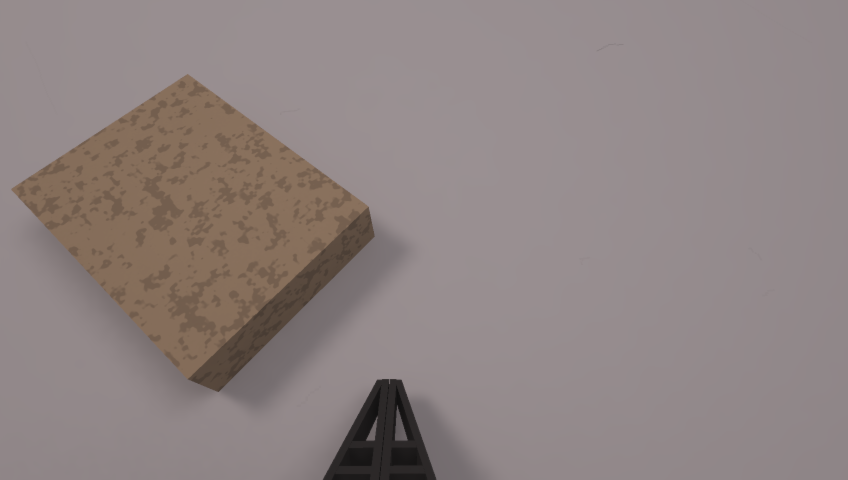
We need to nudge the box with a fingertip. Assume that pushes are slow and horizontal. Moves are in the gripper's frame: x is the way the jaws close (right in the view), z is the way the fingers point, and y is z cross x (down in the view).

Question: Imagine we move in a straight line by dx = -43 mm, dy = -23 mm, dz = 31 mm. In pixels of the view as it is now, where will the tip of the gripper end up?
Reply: [265, 271]

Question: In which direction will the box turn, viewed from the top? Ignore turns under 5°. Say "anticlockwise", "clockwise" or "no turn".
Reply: no turn

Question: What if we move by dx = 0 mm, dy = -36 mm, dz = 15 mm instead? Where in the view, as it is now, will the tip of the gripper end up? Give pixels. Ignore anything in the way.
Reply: [388, 257]
